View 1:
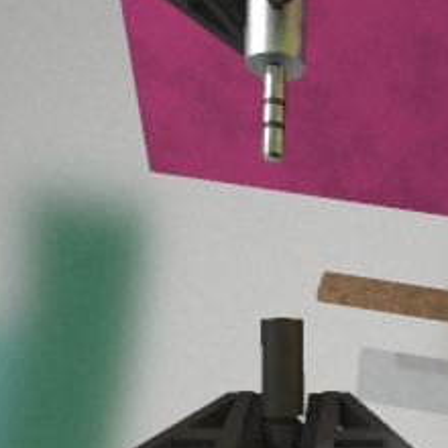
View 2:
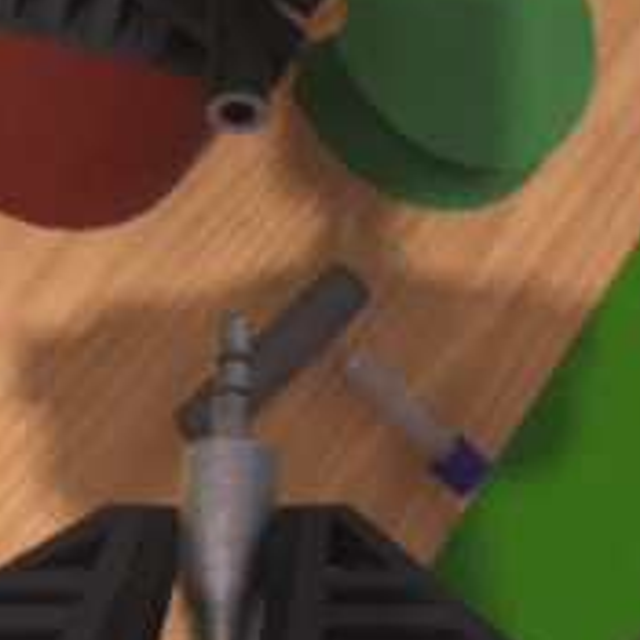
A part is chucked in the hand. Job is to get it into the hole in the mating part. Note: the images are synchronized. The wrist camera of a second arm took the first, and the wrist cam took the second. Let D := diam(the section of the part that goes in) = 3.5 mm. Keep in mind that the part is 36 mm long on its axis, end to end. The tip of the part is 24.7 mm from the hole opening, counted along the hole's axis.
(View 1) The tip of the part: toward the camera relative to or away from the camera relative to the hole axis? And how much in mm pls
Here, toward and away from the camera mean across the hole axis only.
Toward, 0.2 mm
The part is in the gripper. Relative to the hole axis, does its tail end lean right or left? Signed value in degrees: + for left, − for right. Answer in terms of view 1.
-3
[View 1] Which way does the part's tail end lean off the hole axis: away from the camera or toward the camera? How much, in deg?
Toward, 1°
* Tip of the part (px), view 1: (272, 159)
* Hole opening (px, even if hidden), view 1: (282, 320)
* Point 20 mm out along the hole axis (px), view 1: (279, 190)
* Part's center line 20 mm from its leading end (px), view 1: (276, 26)
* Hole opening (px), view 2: (238, 113)
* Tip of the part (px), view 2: (235, 319)
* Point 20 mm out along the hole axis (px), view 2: (236, 281)
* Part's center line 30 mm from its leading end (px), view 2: (225, 617)
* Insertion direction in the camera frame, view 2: [-0.02, -0.96, 0.28]
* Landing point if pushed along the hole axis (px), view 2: (237, 107)
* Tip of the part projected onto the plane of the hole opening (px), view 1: (275, 320)
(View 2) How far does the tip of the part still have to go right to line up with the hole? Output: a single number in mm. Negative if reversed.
+0.1
